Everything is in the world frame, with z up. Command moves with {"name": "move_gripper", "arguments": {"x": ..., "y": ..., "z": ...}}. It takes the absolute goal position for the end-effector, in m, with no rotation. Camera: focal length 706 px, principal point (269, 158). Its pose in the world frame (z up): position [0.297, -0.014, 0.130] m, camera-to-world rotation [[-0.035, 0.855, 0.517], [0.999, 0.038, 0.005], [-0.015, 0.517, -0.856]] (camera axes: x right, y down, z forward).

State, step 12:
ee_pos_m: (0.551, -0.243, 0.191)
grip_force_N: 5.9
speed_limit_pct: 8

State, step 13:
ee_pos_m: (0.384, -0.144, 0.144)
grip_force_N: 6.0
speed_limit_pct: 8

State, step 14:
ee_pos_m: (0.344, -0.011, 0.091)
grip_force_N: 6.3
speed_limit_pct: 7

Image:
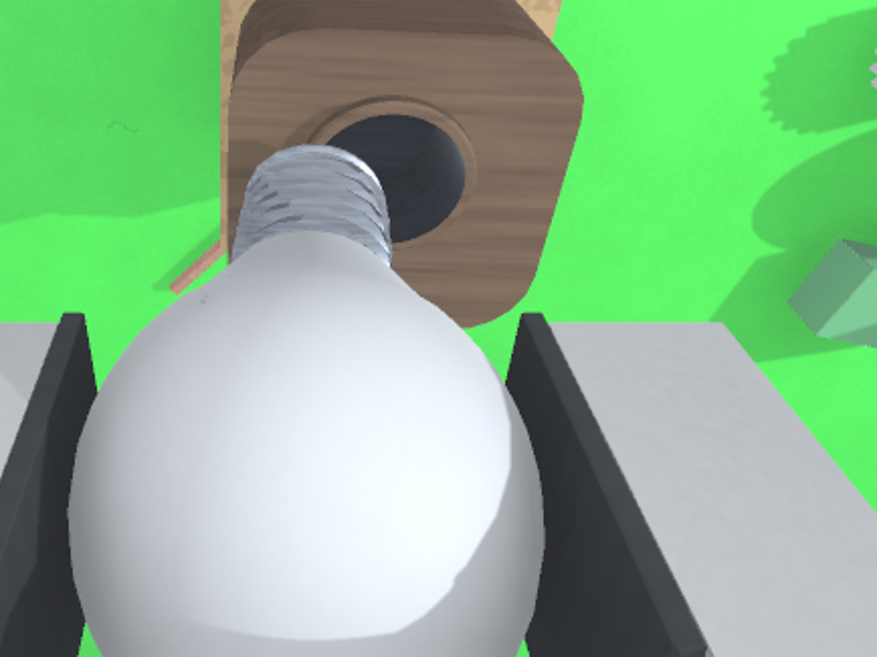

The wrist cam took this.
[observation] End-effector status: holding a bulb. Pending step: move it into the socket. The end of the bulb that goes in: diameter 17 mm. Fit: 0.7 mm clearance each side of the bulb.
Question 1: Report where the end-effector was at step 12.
(0.551, -0.243, 0.191)

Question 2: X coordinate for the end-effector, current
0.344

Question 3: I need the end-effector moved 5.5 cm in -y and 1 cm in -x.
{"name": "move_gripper", "arguments": {"x": 0.334, "y": -0.066, "z": 0.091}}
